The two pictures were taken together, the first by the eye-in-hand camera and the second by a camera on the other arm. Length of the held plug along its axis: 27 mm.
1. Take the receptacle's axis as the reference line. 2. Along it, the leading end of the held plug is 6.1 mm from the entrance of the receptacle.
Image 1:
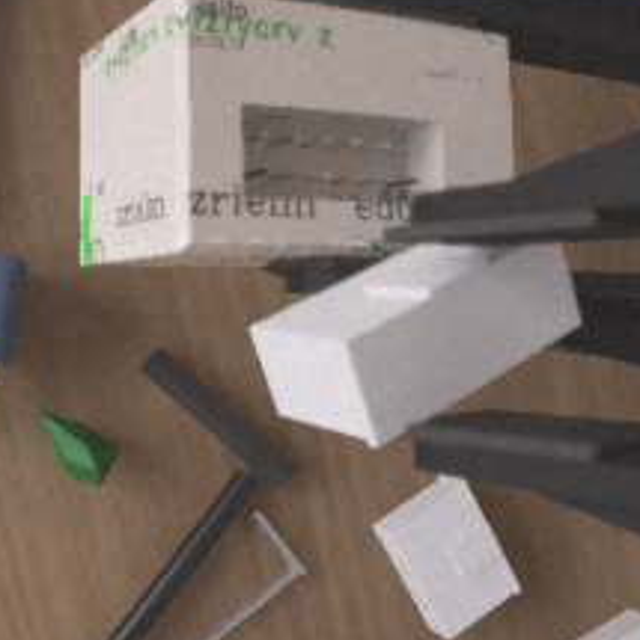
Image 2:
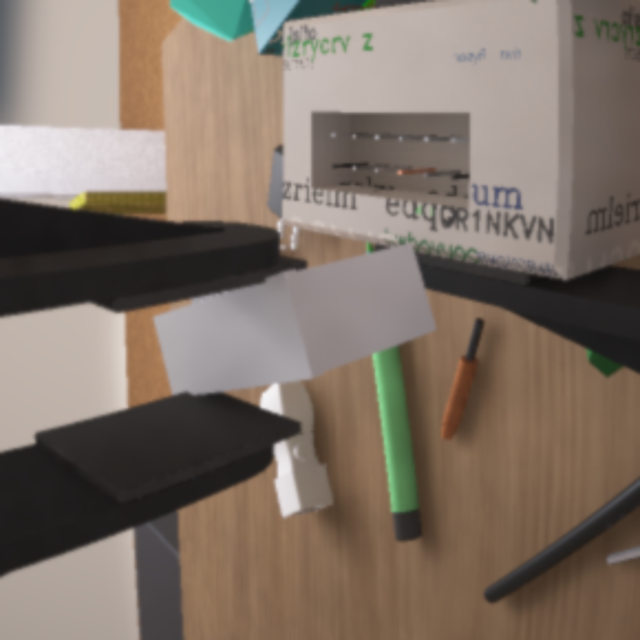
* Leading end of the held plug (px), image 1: [363, 320]
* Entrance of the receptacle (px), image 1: [349, 156]
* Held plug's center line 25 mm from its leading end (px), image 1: [465, 331]
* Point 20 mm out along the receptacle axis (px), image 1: [419, 139]
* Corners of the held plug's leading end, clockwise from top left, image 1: [248, 327], [439, 233], [462, 314], [278, 414]
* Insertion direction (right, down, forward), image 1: [-0.35, 0.00, 0.94]
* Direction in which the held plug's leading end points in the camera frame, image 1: [-0.38, -0.05, 0.92]
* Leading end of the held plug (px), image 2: [346, 308]
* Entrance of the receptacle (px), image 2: [382, 155]
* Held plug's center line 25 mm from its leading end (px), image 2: [231, 341]
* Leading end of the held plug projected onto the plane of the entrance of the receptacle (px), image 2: [371, 302]
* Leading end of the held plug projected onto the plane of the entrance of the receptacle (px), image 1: [343, 319]
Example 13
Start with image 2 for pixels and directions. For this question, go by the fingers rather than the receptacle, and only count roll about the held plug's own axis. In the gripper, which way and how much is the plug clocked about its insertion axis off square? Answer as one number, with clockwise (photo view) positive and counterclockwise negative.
-22°
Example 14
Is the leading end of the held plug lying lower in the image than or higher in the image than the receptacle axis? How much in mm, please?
Lower, 26 mm
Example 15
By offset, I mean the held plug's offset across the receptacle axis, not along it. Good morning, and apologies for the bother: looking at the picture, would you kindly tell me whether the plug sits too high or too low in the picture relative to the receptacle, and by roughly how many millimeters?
Too low, by 26 mm
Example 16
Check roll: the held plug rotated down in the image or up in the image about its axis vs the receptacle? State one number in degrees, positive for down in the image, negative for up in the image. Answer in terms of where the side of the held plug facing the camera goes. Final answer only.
-22
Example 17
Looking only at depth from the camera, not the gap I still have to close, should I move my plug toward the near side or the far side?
Toward the near side.
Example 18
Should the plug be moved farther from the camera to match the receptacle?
No
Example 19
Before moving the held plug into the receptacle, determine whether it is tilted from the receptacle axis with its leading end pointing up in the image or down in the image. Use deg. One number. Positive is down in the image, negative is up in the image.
-3
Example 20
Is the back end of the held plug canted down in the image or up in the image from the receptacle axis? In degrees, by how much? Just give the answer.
Down, 3 degrees
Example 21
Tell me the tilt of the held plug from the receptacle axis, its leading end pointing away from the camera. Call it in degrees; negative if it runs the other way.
1
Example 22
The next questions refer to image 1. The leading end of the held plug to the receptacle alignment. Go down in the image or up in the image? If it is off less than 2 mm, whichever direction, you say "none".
Up
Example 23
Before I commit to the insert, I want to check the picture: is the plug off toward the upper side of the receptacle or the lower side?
It's off toward the lower side in the picture.
